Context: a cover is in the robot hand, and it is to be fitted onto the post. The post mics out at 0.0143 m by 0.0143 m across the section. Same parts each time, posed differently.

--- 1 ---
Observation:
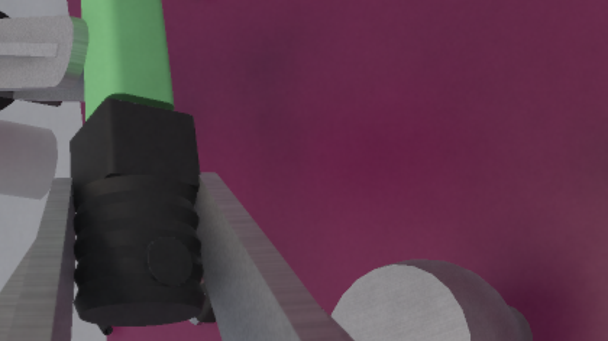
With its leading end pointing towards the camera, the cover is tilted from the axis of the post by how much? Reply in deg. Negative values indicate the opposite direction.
-1

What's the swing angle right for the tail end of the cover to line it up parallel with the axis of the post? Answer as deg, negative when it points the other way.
0

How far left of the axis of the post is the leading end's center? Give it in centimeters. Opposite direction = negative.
0.0

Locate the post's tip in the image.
[129, 115]

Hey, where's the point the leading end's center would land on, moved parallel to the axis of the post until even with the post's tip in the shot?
[129, 115]

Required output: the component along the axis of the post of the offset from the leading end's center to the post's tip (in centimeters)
0.3 cm

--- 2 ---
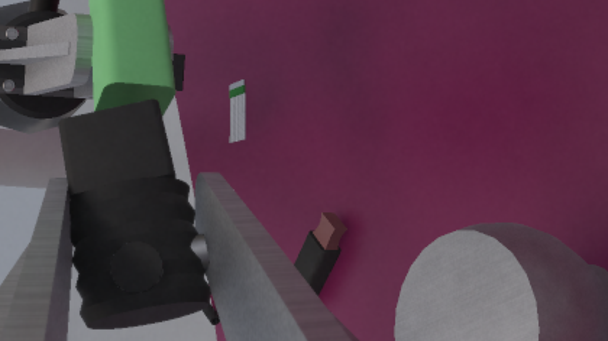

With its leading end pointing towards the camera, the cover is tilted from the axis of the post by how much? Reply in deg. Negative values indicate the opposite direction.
+2

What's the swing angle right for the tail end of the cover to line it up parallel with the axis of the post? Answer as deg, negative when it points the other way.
-7

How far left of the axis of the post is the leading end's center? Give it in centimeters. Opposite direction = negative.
+0.4

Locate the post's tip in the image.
[134, 103]

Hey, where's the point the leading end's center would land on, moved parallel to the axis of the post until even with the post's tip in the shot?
[111, 100]

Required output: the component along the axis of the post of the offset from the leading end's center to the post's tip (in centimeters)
0.6 cm

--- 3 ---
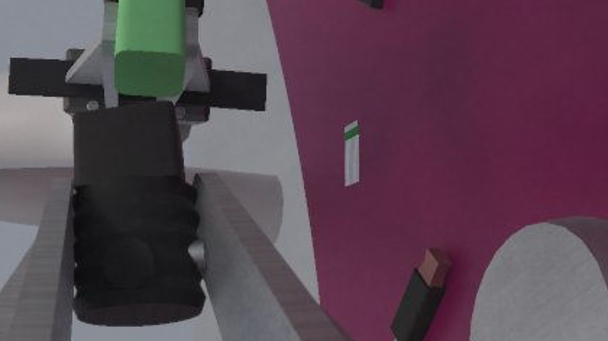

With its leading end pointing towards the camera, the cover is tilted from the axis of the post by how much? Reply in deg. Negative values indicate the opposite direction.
+6

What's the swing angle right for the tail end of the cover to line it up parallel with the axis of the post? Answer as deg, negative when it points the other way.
-7

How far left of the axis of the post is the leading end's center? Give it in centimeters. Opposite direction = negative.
+0.3

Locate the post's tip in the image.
[149, 74]

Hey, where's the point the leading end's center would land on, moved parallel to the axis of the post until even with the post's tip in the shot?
[133, 73]

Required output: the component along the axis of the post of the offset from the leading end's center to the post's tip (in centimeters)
1.4 cm

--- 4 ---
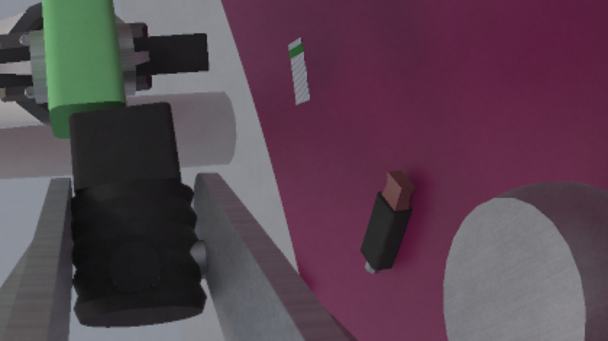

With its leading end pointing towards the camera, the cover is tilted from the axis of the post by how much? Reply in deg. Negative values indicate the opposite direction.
0

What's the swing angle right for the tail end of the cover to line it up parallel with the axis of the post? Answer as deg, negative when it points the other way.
0

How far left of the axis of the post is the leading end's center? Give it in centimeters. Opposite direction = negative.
-0.6

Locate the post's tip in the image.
[88, 120]

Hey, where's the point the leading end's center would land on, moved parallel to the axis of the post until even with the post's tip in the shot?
[122, 122]

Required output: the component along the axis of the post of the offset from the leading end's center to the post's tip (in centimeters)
0.1 cm

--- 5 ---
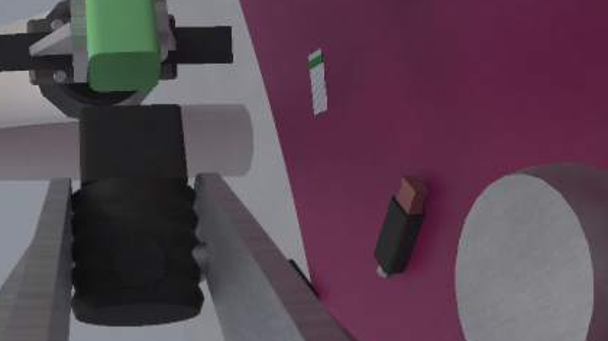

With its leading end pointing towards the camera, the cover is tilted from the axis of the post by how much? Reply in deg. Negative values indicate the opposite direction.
0

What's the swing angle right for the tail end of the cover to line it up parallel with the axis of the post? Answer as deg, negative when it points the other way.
0

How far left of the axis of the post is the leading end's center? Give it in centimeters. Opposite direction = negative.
0.0

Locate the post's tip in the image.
[124, 72]

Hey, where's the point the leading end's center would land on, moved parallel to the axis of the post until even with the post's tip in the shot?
[124, 72]

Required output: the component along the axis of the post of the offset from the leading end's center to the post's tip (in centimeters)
1.3 cm

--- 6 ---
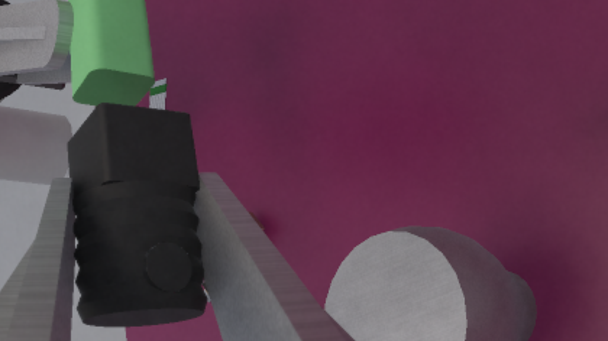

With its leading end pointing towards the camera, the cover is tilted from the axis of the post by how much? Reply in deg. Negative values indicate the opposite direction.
+2

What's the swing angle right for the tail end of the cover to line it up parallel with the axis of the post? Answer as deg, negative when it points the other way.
-1

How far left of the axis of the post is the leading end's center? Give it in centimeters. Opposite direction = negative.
-0.2

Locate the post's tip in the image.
[113, 90]

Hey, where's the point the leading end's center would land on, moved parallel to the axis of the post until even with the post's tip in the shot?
[122, 78]

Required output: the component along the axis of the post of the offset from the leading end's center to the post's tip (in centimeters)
1.1 cm

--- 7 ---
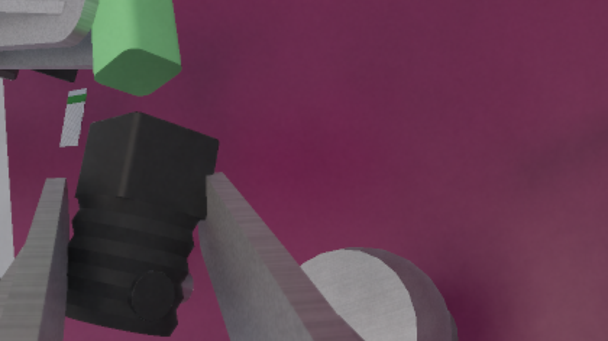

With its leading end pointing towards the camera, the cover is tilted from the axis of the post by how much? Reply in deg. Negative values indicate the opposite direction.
+14

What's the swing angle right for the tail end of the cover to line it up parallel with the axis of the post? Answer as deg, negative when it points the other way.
+15

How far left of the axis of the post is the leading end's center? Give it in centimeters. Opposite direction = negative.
-0.2

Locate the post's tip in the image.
[137, 73]

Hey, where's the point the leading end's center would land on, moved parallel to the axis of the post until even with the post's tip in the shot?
[147, 63]

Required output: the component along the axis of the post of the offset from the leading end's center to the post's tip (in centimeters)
1.5 cm

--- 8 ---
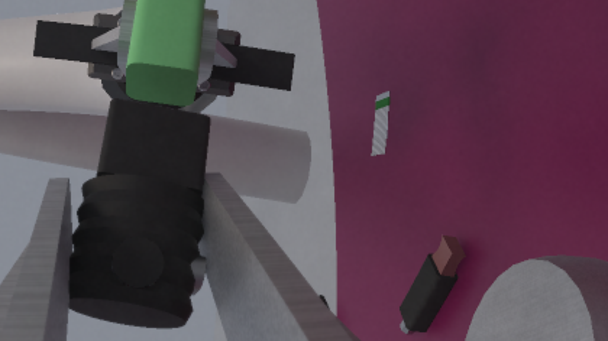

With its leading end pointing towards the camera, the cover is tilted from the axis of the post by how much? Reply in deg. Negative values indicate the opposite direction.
0

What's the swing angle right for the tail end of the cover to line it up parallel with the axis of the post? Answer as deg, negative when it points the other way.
0

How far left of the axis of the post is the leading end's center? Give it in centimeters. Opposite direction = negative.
0.0

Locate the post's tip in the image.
[160, 85]

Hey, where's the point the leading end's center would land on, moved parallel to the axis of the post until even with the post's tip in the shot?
[161, 80]

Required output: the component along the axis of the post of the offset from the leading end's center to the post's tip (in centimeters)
1.1 cm
